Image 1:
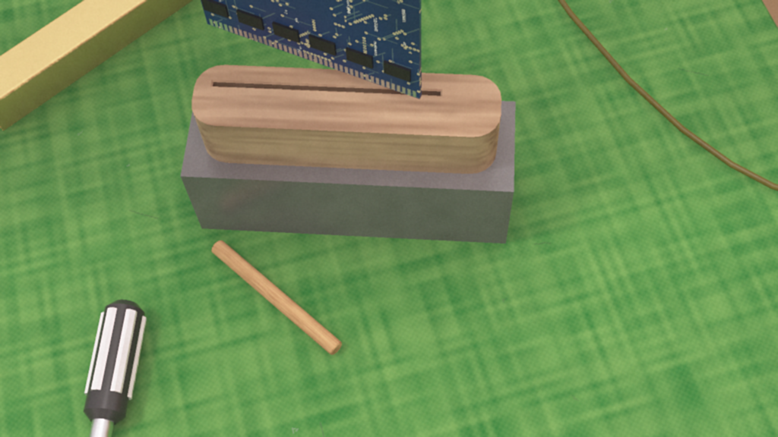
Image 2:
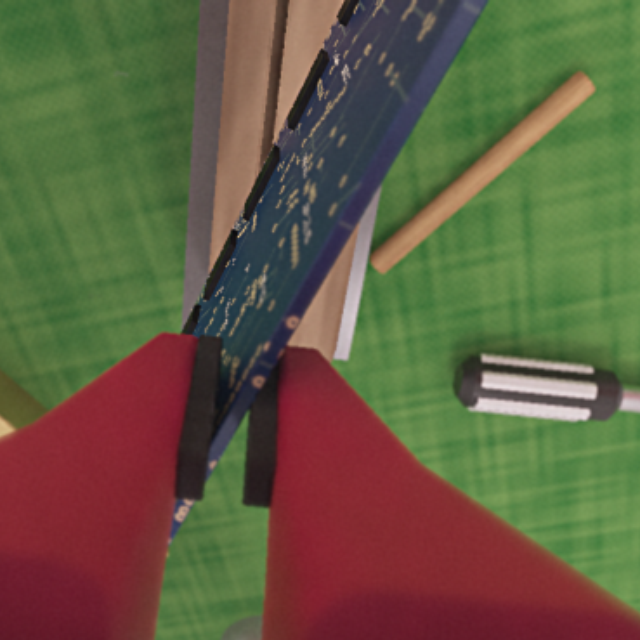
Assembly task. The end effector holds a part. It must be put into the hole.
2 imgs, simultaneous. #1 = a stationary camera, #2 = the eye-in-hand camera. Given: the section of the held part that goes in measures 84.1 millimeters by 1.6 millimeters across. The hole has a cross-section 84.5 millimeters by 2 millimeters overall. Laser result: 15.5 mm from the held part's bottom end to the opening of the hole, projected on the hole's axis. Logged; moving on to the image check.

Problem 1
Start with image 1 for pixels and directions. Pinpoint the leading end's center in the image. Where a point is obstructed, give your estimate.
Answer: (312, 59)

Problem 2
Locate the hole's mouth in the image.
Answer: (326, 87)

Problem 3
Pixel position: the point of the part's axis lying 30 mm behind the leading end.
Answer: (303, 5)

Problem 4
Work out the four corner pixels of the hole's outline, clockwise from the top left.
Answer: (217, 81), (436, 90), (436, 94), (216, 85)

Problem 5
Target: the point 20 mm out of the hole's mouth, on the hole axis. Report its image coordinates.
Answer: (321, 55)

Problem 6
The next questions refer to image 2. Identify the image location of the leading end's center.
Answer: (254, 194)

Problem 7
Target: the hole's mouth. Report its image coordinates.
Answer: (267, 144)

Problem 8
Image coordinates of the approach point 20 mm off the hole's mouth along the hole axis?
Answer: (264, 180)

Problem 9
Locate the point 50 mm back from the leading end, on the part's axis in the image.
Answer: (238, 344)

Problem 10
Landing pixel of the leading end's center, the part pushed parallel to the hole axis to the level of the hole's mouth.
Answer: (257, 166)

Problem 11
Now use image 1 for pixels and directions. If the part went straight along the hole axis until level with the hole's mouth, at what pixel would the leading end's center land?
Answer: (316, 84)

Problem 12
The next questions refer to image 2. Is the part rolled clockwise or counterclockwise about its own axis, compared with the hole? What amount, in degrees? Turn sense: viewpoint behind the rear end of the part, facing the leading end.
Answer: Clockwise, 20 deg

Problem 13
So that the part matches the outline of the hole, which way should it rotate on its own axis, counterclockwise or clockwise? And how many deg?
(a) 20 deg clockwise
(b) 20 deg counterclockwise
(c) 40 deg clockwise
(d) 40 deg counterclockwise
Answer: b

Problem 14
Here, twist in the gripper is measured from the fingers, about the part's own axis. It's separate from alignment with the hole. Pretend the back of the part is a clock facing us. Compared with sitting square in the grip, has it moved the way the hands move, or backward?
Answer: It has moved the way the hands move, 20°.

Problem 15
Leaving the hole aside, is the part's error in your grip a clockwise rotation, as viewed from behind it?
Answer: Yes

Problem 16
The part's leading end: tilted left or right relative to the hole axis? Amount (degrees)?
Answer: 0 deg

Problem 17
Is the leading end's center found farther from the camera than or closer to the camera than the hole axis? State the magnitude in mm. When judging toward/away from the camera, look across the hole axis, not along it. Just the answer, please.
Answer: Farther, 4 mm

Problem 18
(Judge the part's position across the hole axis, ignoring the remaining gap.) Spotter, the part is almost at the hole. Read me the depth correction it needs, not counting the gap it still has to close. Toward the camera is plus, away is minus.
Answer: +4 mm

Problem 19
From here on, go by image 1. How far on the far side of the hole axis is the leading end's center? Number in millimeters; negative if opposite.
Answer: 2

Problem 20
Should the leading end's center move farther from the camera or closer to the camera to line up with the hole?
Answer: Closer
